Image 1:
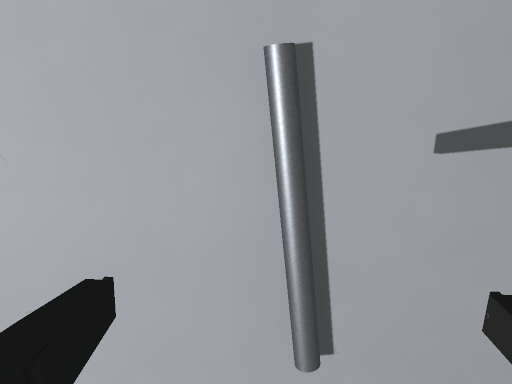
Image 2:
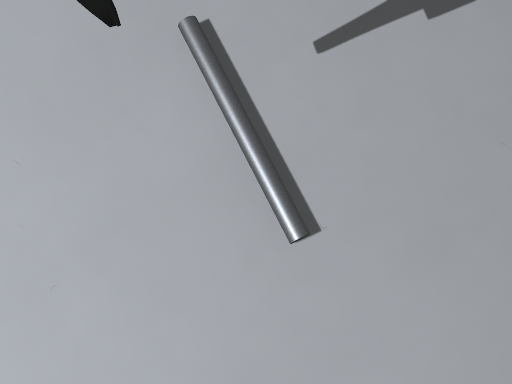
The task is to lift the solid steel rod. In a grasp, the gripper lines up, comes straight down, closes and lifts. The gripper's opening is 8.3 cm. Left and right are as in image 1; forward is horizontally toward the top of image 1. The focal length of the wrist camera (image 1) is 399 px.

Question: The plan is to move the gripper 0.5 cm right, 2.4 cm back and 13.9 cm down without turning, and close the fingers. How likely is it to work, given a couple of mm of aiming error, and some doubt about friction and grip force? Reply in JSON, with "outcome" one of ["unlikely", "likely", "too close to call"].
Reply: {"outcome": "likely"}
